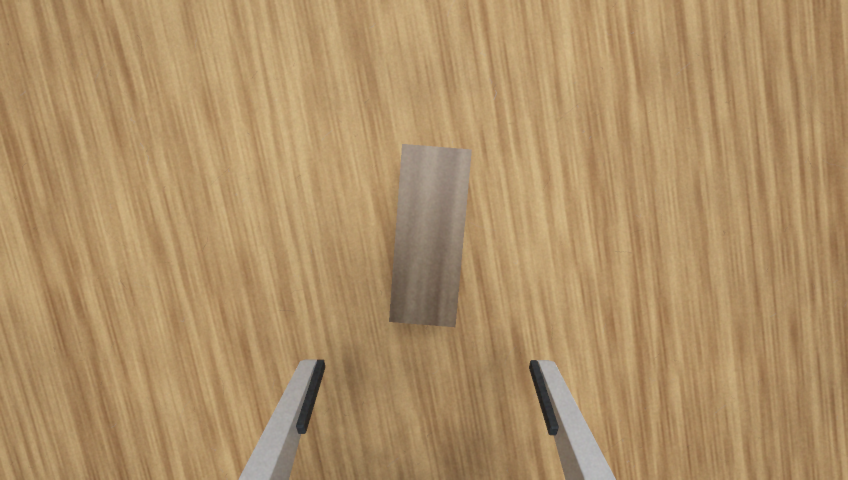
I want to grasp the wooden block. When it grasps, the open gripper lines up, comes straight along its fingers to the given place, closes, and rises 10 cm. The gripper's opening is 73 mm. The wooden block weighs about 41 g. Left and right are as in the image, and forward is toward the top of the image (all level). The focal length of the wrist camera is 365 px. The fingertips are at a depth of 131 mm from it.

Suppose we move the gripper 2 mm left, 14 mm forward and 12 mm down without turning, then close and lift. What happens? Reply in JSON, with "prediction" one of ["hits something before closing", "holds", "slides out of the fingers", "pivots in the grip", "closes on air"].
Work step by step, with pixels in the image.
Open fingertips: [328, 313] and [517, 313]
Their height above the table: 40 mm
Way in: clear.
Between the pads: nothing. They close 3 mm short of it.
Answer: {"prediction": "closes on air"}

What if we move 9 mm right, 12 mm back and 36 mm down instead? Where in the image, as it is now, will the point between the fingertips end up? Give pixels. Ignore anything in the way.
[445, 353]
